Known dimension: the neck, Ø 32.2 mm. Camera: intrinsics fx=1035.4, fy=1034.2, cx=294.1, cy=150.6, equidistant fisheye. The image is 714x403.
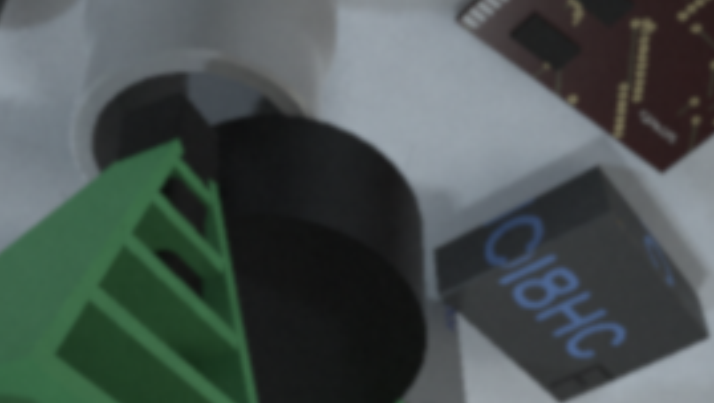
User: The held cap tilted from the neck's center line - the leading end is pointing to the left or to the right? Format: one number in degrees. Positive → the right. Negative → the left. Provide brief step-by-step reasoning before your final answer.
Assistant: Leading end at [280, 233]
10 mm back along its center line: [273, 284]
If it were straight, that would be at [278, 293]
The difference has a component of 6.0 px to the left
At about 8.19 px/mm, that's 6.0 / 8.19 = 0.7 mm
Its rear end leans asin(0.7 / 10) = 4° that way, so its leading end points to the right
=> 4
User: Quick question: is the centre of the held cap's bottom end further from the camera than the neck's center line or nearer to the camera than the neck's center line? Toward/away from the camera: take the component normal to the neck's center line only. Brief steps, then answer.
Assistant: Leading end at [280, 233], neck at [194, 153]
Gap along the axis ≈ 4.4 mm
Pushed straight on, it lands at [281, 209]
Its miss has a component of 49.3 px further from the camera
Scale that way ≈ 5.51 px/mm
Offset = 49.3 / 5.51 = 8.9 mm
=> Further
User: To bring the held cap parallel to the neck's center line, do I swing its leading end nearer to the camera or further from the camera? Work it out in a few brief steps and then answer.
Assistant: Leading end at [280, 233]
10 mm back along its center line: [273, 284]
If it were straight, that would be at [278, 293]
The difference has a component of 7.6 px nearer to the camera
At about 5.2 px/mm, that's 7.6 / 5.2 = 1.5 mm
Its rear end leans asin(1.5 / 10) = 9° that way, so its leading end points further from the camera
=> Nearer
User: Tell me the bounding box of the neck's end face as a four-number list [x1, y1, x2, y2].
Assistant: [74, 56, 316, 235]
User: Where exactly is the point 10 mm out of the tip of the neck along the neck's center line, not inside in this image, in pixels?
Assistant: [187, 210]
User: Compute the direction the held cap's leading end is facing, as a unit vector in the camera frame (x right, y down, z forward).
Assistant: [0.07, -0.56, 0.83]
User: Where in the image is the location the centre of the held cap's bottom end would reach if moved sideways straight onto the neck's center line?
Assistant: [191, 177]
